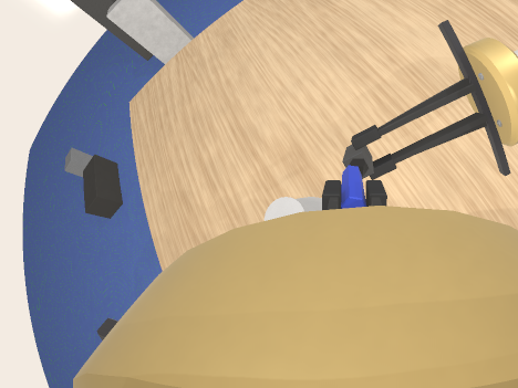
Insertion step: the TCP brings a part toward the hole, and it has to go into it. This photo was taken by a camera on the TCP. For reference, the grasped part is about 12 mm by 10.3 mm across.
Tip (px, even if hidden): [351, 173]
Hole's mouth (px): [358, 167]
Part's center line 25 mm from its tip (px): [352, 186]
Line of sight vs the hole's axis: 16°
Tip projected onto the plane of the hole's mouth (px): [352, 170]
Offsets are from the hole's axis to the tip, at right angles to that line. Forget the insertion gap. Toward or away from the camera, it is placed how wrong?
Too far away from the camera
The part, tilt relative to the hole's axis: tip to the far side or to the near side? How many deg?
2° to the far side
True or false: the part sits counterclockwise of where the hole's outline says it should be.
False.
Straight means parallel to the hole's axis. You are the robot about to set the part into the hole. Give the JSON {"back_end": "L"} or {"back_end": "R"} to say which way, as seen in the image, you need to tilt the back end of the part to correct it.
{"back_end": "L"}
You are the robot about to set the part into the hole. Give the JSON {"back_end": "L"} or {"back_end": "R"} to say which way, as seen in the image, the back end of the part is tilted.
{"back_end": "R"}
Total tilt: 4°
